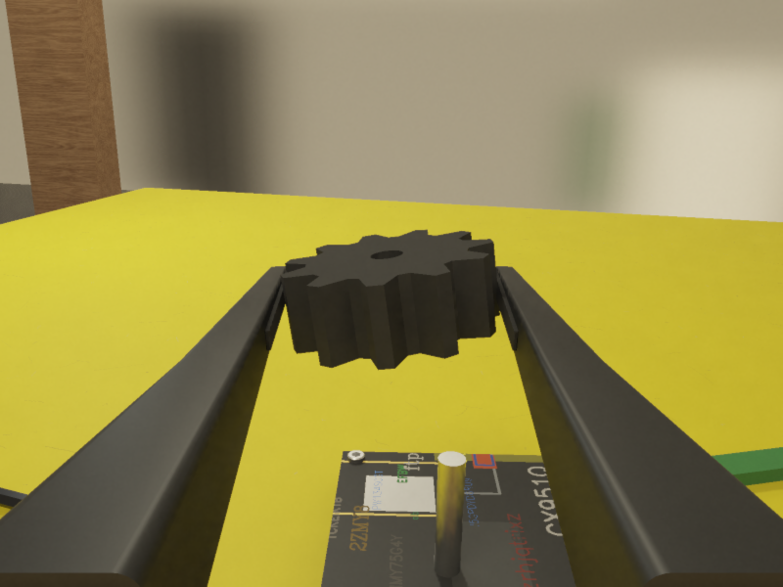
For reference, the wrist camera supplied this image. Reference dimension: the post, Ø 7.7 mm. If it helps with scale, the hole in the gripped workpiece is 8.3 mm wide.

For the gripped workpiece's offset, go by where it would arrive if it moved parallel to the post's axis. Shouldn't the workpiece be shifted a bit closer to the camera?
No

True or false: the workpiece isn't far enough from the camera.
True

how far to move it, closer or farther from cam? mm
farther, 4.3 mm

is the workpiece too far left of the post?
yes

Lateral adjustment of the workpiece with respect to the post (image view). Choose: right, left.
Right

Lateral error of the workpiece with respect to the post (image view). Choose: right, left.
Left

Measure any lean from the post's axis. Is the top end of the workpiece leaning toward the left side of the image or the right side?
Left side

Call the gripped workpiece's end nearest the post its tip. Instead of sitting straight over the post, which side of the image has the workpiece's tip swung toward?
Right

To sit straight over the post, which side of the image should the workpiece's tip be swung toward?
Left
